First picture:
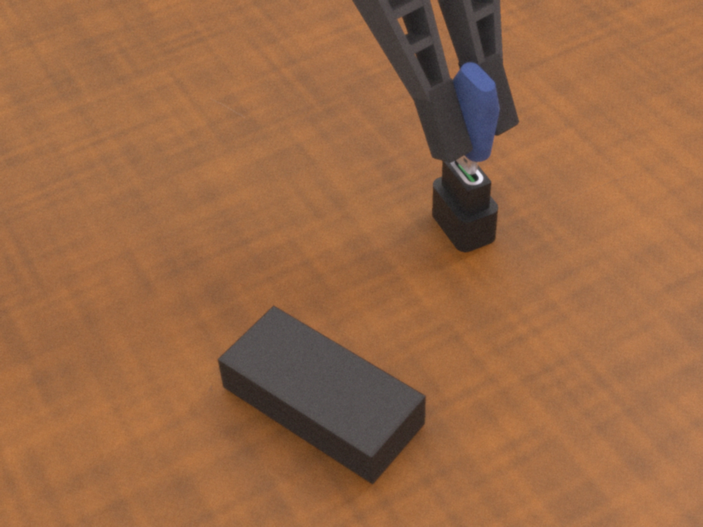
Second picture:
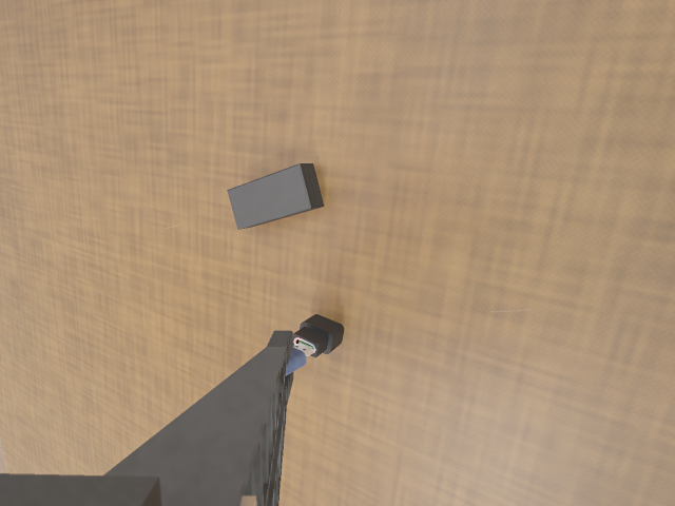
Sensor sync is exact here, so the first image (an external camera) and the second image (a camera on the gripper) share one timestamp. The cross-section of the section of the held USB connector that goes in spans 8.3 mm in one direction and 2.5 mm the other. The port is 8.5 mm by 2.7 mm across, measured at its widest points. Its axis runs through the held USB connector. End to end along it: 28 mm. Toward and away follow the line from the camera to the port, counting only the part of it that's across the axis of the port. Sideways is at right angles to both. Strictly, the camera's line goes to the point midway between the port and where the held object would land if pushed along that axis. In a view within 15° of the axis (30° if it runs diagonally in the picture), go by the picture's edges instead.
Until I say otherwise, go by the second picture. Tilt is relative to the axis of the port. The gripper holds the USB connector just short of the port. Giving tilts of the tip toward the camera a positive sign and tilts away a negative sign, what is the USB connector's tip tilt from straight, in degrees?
+5°

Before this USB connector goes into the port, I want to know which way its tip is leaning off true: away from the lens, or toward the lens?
Toward the lens

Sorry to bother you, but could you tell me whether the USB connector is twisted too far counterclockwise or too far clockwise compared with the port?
Counterclockwise

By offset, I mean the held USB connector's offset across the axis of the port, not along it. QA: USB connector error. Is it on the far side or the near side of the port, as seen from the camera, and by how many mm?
Near side, 1 mm

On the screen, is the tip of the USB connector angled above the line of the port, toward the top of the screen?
No

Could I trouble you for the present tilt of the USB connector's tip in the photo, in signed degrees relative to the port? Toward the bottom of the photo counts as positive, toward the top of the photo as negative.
+6°

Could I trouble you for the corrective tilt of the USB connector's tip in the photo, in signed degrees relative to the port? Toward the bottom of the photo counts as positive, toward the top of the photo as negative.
-6°

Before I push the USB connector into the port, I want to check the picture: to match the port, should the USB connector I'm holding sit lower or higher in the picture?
higher
